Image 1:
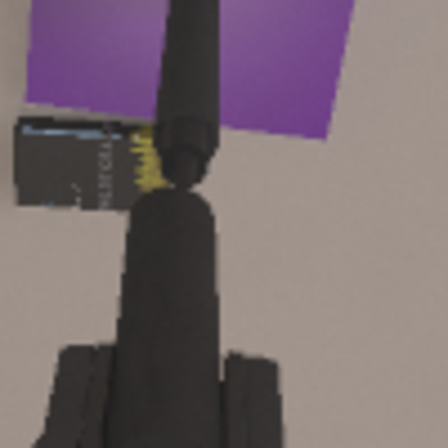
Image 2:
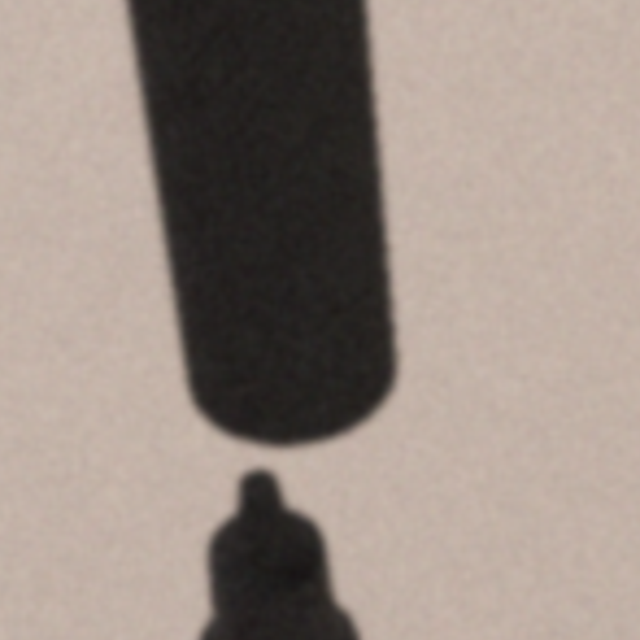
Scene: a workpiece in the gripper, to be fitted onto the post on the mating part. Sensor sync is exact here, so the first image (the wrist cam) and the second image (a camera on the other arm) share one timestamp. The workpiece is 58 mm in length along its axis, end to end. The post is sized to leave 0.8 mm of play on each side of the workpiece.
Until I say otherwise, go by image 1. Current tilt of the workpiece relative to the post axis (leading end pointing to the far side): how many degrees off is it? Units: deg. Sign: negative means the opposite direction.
0
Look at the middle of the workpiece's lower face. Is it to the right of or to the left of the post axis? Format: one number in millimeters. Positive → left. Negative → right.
1.2
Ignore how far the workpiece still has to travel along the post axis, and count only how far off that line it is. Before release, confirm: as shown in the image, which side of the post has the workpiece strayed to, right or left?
Left
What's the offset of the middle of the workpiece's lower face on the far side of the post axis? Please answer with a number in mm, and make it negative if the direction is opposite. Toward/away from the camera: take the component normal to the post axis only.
2.6
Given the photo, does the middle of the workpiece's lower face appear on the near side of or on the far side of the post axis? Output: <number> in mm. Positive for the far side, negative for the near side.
2.6
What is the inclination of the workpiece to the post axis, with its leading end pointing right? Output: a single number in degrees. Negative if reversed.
-1
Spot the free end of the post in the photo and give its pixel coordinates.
[182, 183]
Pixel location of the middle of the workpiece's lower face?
[171, 224]
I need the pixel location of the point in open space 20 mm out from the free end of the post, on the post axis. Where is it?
[179, 246]
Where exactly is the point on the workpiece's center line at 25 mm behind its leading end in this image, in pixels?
[168, 315]
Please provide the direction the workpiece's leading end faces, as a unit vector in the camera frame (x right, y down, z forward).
[0.01, -0.53, 0.85]
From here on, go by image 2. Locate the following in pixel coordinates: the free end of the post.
[258, 483]
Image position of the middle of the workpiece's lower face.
[292, 374]
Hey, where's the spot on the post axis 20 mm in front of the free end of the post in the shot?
[229, 248]
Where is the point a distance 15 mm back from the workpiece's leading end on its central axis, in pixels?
[269, 185]
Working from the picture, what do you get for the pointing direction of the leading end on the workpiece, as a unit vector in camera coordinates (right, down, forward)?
[0.09, 0.69, 0.72]
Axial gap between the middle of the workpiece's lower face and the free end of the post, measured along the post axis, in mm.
8.7 mm
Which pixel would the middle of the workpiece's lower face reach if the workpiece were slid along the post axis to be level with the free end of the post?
[302, 471]
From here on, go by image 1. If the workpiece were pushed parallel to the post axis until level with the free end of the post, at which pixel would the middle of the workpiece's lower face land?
[173, 198]
